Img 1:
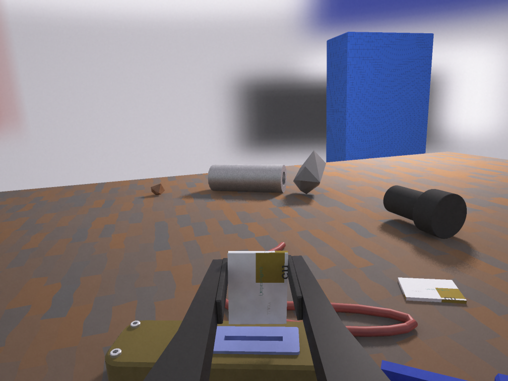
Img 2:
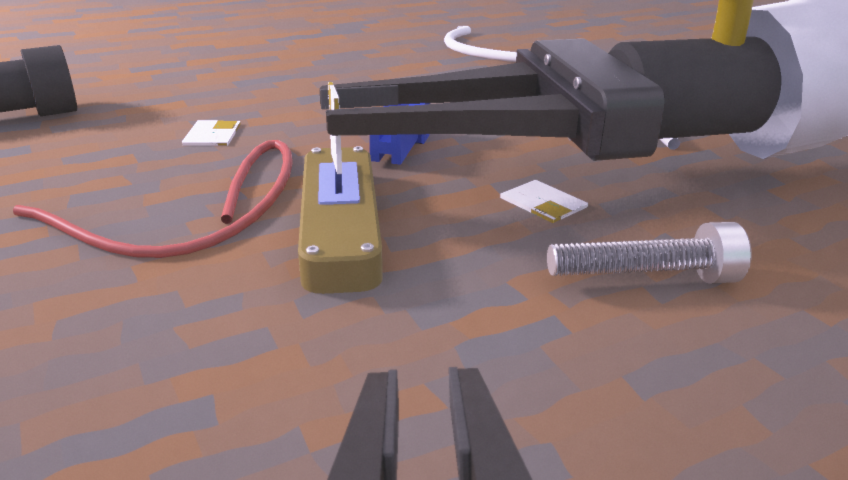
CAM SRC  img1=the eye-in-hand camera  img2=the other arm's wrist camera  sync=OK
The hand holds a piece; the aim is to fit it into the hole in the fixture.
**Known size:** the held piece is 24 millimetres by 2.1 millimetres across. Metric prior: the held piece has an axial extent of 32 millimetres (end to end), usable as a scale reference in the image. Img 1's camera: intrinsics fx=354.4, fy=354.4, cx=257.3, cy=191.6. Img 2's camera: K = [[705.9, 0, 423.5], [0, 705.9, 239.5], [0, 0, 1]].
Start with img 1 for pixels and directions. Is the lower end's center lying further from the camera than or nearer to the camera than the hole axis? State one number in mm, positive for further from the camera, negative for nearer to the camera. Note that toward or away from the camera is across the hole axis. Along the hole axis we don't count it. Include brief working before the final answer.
Img 1: lower end at [257, 322], hole at [253, 338]
Img 2: lower end at [336, 163], hole at [338, 180]
Let g be the gap along the axis, d the offset away from img 1's camera, and s the offset to the right in img 1
s ≈ 2.1 mm
In img 1 it looks 5.9 mm out along the axis: 0.81 g + 0.59 d = 5.9
In img 2 it looks -0.4 mm across the axis (right is positive): -0.99 d - 0.1 s = -0.4
Solving: g = 7.1 mm, d = 0.2 mm
Answer: 0.2
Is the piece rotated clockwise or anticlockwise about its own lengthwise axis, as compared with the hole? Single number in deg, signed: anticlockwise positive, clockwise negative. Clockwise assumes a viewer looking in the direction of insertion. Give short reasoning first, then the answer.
Across its lower end, its midline runs from [228, 323] to [286, 322]
Matched to the hole, that would run from [229, 321] to [286, 324]
So it's rolled about 5° anticlockwise
Answer: 5
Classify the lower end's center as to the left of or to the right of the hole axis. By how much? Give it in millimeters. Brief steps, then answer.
Lower end at [257, 322], hole at [253, 338]
Gap along the axis ≈ 7.2 mm
Pushed straight in, it lands at [258, 337]
Its miss has a component of 5.0 px to the right
Scale that way ≈ 2.36 px/mm
Offset = 5.0 / 2.36 = 2.1 mm
Answer: 2.1 mm right
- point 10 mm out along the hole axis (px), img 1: [252, 317]
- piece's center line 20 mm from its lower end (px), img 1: [257, 279]
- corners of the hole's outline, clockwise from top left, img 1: [224, 335], [282, 336], [282, 340], [223, 340]
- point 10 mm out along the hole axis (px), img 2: [337, 159]
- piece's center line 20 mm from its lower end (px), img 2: [334, 118]
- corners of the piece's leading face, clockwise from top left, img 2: [331, 153], [336, 153], [342, 173], [337, 174]
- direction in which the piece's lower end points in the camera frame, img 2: [-0.01, 0.89, 0.46]
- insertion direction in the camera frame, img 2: [-0.02, 0.86, 0.50]
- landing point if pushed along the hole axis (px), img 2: [337, 178]
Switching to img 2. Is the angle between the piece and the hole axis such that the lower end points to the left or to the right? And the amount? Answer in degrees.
0 deg
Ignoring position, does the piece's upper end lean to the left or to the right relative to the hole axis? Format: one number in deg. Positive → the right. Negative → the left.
0
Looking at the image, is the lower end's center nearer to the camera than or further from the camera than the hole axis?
further
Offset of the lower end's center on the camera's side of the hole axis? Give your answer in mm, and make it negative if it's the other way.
-2.1
